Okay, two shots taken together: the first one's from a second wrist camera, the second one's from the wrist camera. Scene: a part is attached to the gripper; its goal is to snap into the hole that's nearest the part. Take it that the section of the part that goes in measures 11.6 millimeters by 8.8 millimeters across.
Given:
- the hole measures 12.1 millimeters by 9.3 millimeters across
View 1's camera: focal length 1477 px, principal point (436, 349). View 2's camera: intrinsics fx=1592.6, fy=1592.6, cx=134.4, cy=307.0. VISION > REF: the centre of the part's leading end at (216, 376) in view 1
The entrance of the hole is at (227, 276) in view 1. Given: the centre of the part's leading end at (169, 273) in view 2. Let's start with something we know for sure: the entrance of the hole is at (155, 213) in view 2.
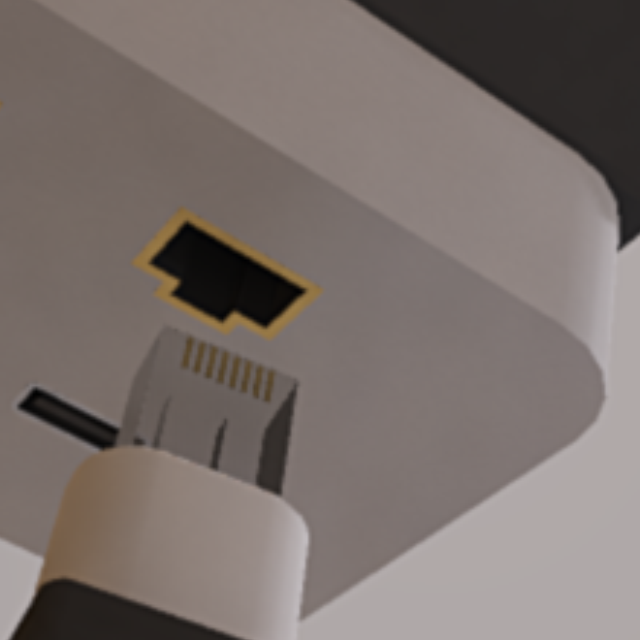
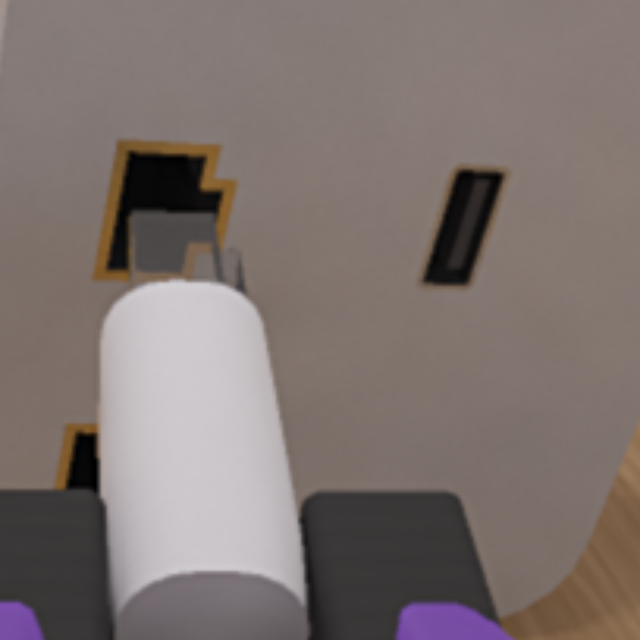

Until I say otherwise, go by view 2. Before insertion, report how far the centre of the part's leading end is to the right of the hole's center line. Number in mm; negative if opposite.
-0.8

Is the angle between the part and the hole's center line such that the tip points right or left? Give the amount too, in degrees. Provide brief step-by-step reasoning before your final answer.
Tip at (169, 273)
30 mm back along its center line: (192, 512)
If it were straight, that would be at (265, 517)
The difference has a component of 66.0 px left
At about 15.18 px/mm, that's 66.0 / 15.18 = 4.3 mm
Its rear end leans asin(4.3 / 30) = 8° that way, so its tip points right
Answer: right, 8 degrees

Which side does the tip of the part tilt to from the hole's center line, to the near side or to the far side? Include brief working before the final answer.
Tip at (169, 273)
30 mm back along its center line: (192, 512)
If it were straight, that would be at (265, 517)
The difference has a component of 27.2 px to the near side
At about 11.01 px/mm, that's 27.2 / 11.01 = 2.5 mm
Its rear end leans asin(2.5 / 30) = 5° that way, so its tip points to the far side
Answer: far side

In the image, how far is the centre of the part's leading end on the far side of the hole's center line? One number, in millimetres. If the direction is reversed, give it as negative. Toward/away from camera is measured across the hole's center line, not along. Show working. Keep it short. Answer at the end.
View 2: tip at (169, 273), hole at (155, 213)
View 1: tip at (216, 376), hole at (227, 276)
Let g be the gap along the axis, d the offset away from view 2's camera, and s the offset to the right in view 2
s ≈ -0.8 mm
In view 2 it looks 4.9 mm out along the axis: 0.55 g + 0.84 d = 4.9
In view 1 it looks 8.0 mm out along the axis: 0.75 g + 0.12 d + 0.65 s = 8.0
Solving: g = 11.6 mm, d = -1.8 mm
Answer: -1.8

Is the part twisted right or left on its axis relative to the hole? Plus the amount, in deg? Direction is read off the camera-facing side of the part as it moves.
left, 8 degrees

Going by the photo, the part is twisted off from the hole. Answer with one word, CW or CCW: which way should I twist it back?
CW
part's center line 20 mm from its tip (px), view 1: (176, 569)
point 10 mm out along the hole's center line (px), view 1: (200, 364)
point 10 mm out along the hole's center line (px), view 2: (180, 275)
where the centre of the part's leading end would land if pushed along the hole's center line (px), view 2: (141, 202)
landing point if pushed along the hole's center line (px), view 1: (247, 273)
